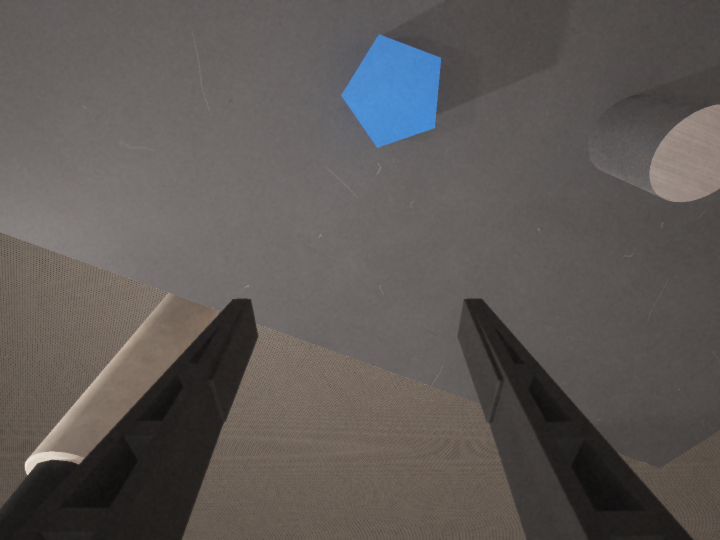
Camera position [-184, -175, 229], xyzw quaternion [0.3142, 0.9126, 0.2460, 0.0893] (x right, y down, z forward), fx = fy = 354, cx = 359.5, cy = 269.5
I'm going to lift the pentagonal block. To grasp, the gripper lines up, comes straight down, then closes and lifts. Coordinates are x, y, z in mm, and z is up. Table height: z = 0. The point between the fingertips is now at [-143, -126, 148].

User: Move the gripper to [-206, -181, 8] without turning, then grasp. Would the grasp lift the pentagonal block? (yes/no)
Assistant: no

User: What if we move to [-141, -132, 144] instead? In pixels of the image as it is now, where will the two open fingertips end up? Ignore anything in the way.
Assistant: [238, 300] and [438, 300]

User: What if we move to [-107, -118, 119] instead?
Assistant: [224, 329] and [372, 329]

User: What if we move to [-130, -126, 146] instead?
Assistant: [227, 334] and [419, 334]

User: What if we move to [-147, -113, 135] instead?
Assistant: [303, 312] and [481, 312]
